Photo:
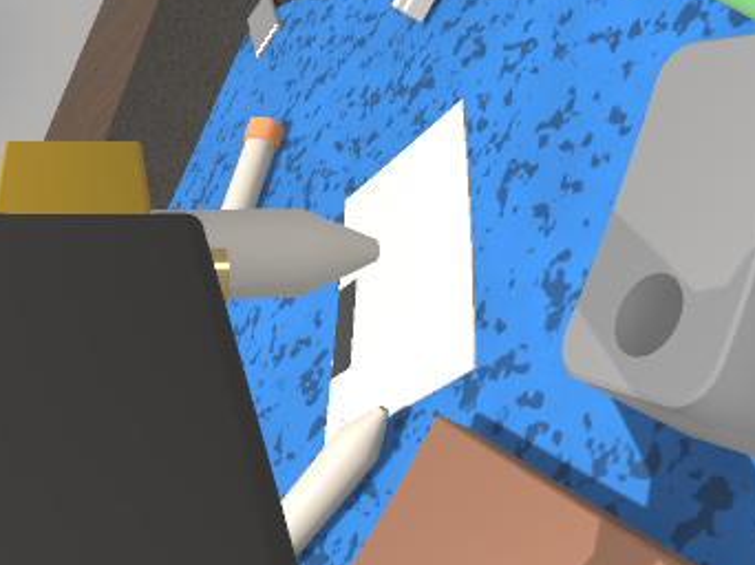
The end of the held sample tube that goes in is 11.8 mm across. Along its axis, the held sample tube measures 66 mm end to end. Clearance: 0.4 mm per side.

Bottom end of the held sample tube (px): (376, 250)
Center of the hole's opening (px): (648, 314)
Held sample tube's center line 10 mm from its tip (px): (304, 252)
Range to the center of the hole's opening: 14.2 cm
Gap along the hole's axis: 37.2 mm
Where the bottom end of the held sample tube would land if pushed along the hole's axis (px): (559, 347)
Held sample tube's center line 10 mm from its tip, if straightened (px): (317, 218)
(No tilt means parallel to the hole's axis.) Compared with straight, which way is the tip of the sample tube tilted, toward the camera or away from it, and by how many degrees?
Toward the camera, 7.3°
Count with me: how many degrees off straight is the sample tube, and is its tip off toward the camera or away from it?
7.3 degrees, toward the camera.
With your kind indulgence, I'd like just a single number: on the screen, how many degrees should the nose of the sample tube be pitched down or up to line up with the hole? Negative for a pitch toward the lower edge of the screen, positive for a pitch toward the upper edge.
-28.4°
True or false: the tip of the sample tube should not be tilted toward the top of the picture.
True
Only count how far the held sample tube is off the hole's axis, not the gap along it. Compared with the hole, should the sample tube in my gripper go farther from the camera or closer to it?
It should go closer to the camera.
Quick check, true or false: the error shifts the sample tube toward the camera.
False
